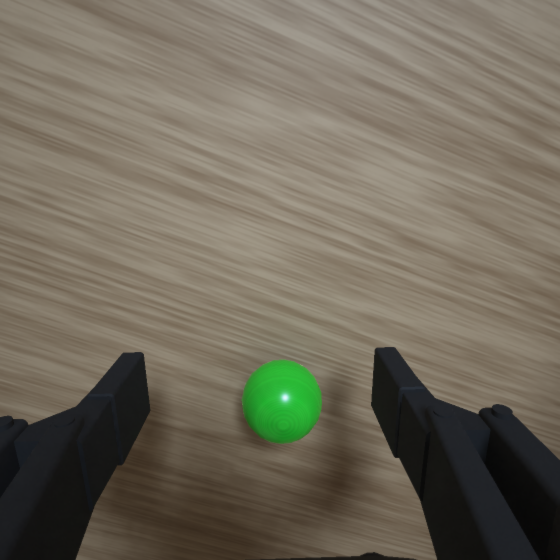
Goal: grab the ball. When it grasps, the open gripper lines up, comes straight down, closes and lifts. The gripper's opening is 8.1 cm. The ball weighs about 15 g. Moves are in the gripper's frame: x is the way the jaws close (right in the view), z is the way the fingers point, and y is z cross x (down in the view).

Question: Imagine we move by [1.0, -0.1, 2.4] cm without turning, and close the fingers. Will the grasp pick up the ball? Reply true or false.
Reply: false

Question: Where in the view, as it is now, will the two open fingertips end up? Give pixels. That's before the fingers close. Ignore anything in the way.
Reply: [189, 349] and [380, 345]

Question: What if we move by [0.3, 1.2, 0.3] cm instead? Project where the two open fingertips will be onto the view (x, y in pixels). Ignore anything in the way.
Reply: [161, 408] and [377, 403]

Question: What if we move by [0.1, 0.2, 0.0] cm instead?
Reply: [151, 386] and [375, 381]

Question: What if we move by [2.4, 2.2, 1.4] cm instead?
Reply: [223, 410] and [418, 405]

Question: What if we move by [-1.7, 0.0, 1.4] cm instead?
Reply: [116, 364] and [321, 359]

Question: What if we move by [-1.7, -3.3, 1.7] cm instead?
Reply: [107, 282] and [321, 279]

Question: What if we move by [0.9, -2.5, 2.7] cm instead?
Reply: [183, 293] and [379, 290]

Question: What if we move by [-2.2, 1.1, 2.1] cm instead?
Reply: [111, 380] and [305, 376]
